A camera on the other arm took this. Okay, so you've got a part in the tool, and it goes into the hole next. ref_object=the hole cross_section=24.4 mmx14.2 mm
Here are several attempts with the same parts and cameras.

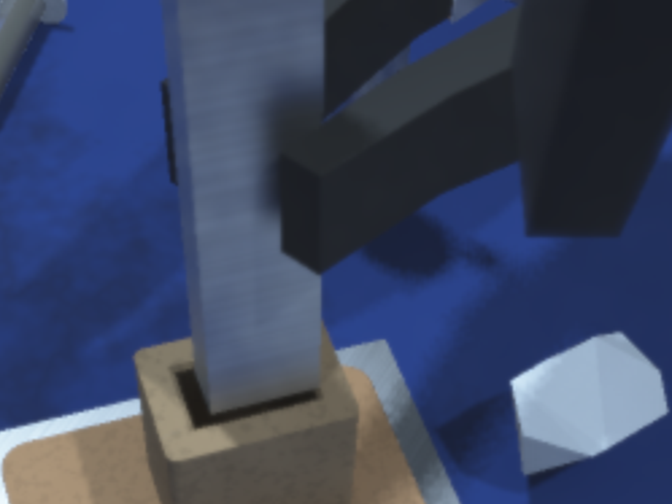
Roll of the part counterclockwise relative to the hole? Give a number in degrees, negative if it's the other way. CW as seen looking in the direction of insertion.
0
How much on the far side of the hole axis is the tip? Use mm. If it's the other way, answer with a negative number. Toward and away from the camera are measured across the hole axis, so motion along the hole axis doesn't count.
-0.2
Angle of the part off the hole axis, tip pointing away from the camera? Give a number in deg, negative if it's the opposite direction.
-5
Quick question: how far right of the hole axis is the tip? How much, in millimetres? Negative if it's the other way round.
+2.2
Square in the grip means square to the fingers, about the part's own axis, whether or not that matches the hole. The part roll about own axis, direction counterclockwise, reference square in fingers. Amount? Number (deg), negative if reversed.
-29
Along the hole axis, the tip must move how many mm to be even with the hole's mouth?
1.1 mm

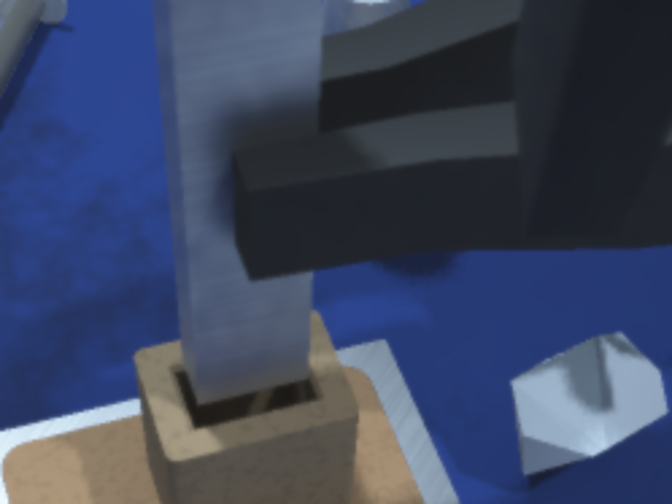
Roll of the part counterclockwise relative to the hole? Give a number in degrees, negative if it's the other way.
0
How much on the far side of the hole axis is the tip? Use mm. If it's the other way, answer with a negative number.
0.0
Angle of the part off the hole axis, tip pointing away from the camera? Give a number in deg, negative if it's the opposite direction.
0
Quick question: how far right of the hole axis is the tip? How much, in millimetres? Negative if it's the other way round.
0.0
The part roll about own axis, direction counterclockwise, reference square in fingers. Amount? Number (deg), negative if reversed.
0
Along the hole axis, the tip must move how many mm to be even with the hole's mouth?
4.2 mm
